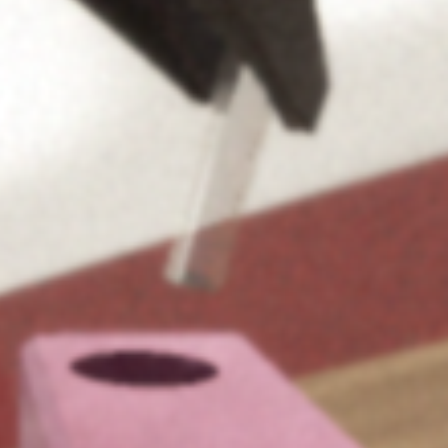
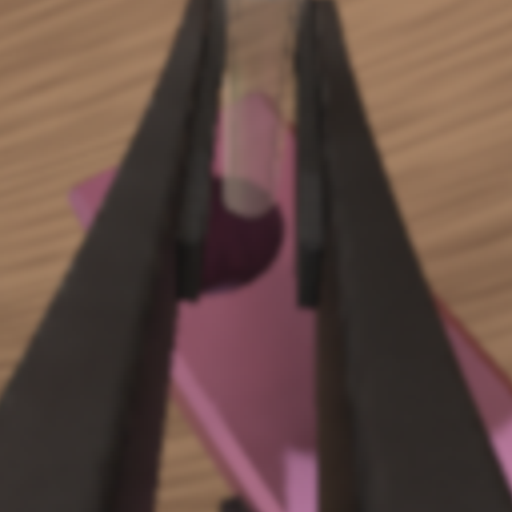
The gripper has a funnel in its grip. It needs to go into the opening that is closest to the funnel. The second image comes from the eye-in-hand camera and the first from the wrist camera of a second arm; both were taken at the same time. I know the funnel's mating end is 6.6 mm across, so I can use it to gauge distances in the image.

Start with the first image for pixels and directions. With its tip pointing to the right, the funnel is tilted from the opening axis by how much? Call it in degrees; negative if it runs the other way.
-12.2
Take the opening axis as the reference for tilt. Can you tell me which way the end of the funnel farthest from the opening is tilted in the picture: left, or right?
Right
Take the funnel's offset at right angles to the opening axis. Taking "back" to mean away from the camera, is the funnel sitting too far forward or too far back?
too far forward
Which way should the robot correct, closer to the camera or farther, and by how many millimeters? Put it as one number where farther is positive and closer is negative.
+3.5 mm
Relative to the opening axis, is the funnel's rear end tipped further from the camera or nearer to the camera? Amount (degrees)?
further, 0.1°
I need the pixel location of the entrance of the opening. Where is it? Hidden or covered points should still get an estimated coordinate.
[144, 367]
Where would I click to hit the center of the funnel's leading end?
[193, 283]
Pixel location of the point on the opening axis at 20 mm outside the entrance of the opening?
[152, 171]
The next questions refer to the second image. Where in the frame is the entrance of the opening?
[213, 233]
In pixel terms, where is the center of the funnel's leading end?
[249, 194]
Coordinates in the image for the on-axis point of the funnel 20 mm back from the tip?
[260, 54]
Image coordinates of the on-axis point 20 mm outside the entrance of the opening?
[175, 122]
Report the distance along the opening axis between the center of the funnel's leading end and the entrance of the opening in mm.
9.6 mm
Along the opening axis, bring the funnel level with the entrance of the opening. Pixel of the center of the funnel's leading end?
[263, 244]
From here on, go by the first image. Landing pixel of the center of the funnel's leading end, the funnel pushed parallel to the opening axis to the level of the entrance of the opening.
[188, 378]
